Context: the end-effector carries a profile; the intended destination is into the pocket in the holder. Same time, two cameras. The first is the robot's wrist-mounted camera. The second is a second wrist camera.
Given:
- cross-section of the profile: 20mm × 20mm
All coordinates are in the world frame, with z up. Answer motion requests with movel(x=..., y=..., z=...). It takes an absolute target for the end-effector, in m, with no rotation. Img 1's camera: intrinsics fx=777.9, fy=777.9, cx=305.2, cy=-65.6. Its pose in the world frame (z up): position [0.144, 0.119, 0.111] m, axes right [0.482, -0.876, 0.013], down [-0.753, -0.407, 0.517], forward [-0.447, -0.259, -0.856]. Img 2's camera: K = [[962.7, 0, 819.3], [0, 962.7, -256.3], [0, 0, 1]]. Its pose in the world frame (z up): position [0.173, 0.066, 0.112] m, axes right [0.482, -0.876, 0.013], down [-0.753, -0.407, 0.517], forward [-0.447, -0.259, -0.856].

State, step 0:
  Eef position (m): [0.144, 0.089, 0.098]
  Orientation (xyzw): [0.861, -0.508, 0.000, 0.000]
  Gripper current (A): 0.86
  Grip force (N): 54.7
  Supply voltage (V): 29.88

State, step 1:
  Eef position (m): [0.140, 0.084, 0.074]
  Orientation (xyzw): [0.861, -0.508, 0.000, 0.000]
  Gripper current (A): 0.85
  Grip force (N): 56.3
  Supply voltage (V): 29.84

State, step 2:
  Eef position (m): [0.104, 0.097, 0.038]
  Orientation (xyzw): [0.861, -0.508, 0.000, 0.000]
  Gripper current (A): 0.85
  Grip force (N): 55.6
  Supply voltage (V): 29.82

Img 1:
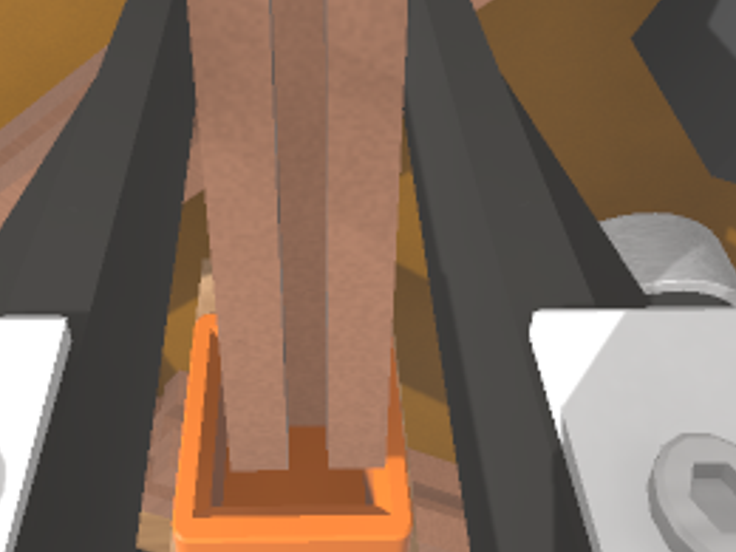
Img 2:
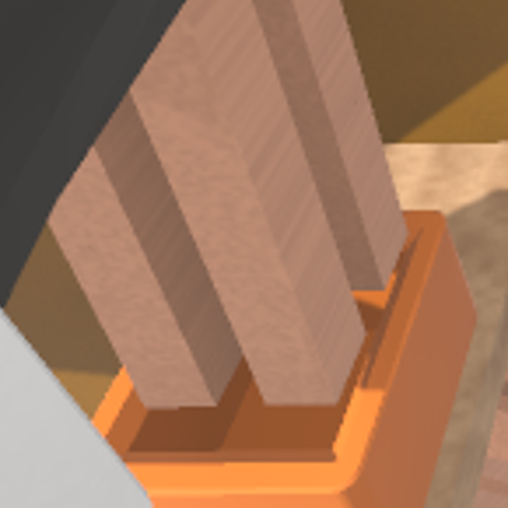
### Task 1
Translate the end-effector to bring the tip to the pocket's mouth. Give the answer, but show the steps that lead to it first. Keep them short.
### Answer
Now at [0.104, 0.097, 0.038]
Move by [-0.003, 0.000, 0.001]
x: 0.104 - 0.003 = 0.101
y: 0.097 + 0.000 = 0.097
z: 0.038 + 0.001 = 0.039
=> movel(x=0.101, y=0.097, z=0.039)

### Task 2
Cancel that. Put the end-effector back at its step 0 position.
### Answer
movel(x=0.144, y=0.089, z=0.098)
